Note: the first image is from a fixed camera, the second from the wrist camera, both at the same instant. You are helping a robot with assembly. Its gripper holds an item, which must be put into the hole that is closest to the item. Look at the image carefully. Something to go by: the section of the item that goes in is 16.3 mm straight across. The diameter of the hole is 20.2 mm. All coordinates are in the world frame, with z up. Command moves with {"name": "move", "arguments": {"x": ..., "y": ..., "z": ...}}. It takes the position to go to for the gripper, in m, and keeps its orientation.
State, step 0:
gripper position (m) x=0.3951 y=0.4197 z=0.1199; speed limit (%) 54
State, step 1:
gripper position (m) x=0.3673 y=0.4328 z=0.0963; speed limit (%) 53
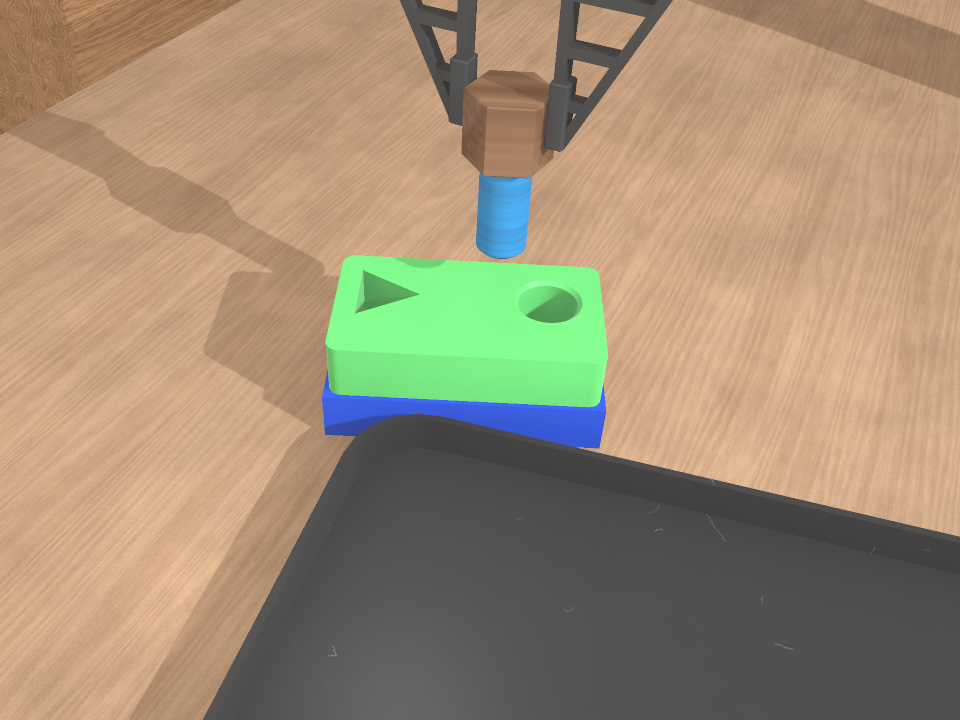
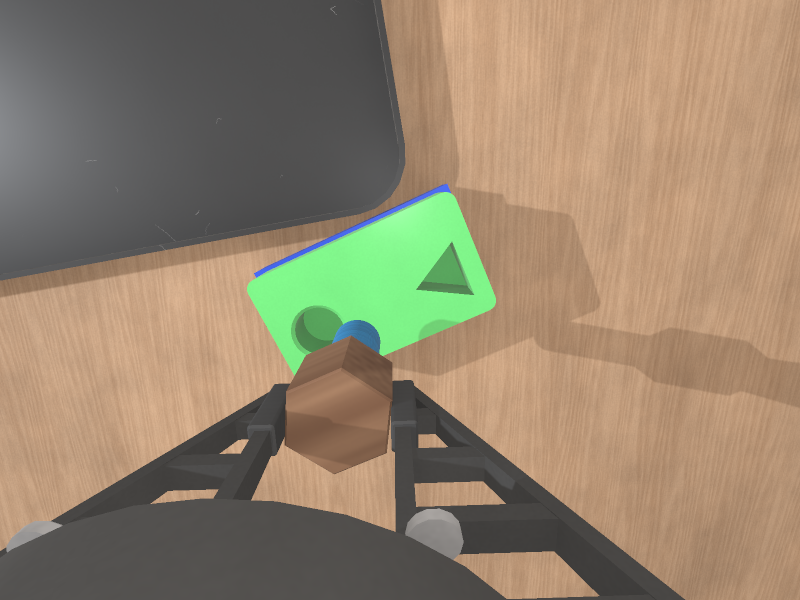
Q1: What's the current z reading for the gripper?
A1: 0.0963 m

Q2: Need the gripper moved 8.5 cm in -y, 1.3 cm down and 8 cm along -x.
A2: {"name": "move", "arguments": {"x": 0.2873, "y": 0.3478, "z": 0.0833}}

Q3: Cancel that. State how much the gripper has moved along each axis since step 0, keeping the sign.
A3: x=-0.0278 y=0.0131 z=-0.0236
